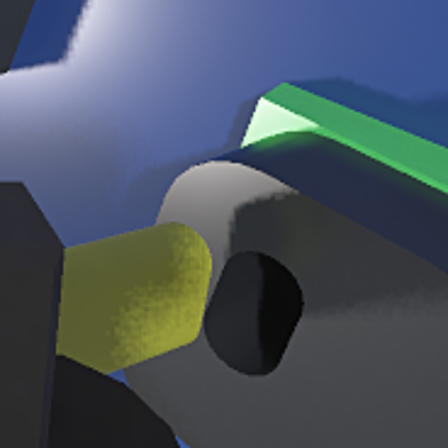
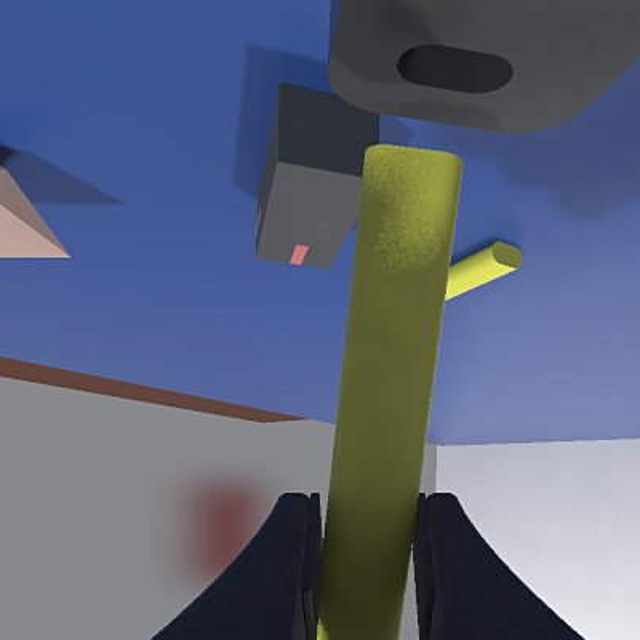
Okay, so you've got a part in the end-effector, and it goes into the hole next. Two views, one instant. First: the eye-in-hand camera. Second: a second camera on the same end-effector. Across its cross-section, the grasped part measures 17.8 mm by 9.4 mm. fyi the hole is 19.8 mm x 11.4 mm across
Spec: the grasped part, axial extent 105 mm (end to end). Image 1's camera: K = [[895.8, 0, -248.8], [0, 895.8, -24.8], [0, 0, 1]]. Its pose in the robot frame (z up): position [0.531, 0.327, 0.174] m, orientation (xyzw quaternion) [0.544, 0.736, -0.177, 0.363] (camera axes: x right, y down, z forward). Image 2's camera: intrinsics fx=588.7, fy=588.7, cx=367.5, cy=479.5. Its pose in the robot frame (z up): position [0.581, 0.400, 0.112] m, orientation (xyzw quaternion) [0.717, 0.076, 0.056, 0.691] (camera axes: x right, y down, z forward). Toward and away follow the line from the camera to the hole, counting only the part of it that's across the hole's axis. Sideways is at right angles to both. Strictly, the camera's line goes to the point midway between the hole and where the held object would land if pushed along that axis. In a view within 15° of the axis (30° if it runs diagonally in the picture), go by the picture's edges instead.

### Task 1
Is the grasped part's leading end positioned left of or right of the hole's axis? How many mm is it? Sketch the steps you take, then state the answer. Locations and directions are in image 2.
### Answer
Tip at (414,158), hole at (455,70)
Gap along the axis ≈ 11.9 mm
Pushed straight in, it lands at (418,88)
Its miss has a component of 35.9 px left
Scale that way ≈ 5.8 px/mm
Offset = 35.9 / 5.8 = 6.2 mm
Answer: left, 6.2 mm

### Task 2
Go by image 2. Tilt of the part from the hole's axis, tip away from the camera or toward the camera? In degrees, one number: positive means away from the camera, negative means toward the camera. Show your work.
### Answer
If it were straight, the part would be seen about 66° from end-on
It's seen about 71° from end-on
Its back end leans 71 - 66 = 5° away from the camera, so its tip points toward the camera
Answer: -5

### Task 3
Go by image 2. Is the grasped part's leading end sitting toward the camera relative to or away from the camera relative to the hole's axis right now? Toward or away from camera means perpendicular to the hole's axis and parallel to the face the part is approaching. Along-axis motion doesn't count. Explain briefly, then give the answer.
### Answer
Image 2: tip at (414,158), hole at (455,70)
Image 1: tip at (174,283), hole at (251,313)
Let g be the gap along the axis, d the offset away from image 2's camera, and s the offset to the right in image 2
s ≈ -6.2 mm
In image 2 it looks 12.9 mm out along the axis: 0.87 g + 0.5 d + 0.01 s = 12.9
In image 1 it looks -8.1 mm across the axis (down is positive): -0.77 d + 0.64 s = -8.1
Solving: g = 11.8 mm, d = 5.4 mm
Answer: away

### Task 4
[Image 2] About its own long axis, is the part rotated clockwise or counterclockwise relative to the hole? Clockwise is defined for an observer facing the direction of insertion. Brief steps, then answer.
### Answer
Across its tip, its midline runs from (365,152) to (462,164)
Matched to the hole, that would run from (366,148) to (460,167)
So it's rolled about 11° counterclockwise
Answer: counterclockwise

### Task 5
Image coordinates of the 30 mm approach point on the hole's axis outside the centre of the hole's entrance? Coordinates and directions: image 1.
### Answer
(136,386)

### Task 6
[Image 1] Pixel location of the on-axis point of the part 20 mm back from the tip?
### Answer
(83,312)

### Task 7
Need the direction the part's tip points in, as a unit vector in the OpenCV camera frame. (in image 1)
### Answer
[0.85, -0.01, 0.53]

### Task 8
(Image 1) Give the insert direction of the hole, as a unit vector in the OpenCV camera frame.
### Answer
[0.81, -0.09, 0.58]

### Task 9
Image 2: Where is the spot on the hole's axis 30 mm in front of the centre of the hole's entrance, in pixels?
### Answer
(443,254)

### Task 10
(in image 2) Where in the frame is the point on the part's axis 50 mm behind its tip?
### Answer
(380,433)

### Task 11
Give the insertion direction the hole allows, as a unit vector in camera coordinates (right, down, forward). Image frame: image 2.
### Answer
[0.05, -0.99, -0.09]

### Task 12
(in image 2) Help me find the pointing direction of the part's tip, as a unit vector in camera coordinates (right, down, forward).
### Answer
[0.12, -0.98, -0.17]

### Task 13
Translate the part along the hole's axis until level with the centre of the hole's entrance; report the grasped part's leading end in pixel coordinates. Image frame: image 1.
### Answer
(216,260)

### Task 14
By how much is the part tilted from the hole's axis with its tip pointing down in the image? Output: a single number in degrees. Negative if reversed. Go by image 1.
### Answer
6
